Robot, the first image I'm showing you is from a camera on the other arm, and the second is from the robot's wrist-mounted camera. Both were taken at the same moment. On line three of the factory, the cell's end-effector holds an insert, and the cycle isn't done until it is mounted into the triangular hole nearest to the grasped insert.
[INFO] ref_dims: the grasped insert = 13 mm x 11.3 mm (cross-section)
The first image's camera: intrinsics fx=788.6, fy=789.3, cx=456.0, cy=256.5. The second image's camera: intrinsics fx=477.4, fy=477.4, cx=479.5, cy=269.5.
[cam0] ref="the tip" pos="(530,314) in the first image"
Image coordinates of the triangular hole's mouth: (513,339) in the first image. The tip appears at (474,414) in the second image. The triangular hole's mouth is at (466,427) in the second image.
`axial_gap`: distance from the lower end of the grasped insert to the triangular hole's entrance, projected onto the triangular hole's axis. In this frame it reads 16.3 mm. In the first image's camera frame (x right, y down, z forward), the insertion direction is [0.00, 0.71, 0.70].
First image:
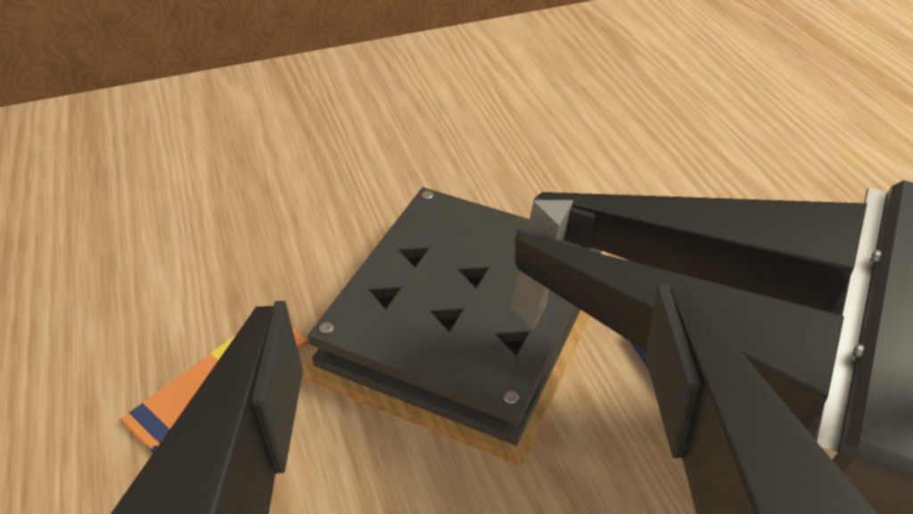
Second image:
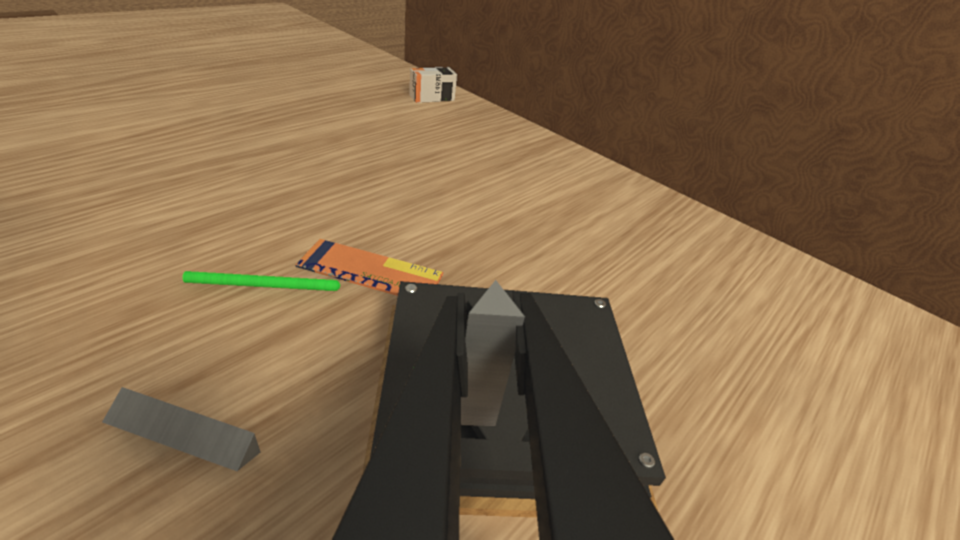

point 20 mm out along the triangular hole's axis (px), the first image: (516,304)
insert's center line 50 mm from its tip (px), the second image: (494,314)
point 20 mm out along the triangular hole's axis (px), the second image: (473,392)
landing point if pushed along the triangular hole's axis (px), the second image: (469,441)
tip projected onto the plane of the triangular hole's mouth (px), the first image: (527,342)

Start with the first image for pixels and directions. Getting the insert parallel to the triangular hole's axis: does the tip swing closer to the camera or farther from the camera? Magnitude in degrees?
closer, 3°

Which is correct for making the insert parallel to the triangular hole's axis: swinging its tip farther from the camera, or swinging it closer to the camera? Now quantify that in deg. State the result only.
closer, 3°

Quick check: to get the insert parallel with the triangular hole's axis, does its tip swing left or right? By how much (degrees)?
right, 5°

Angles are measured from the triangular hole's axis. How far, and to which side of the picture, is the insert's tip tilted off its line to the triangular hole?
5° to the left
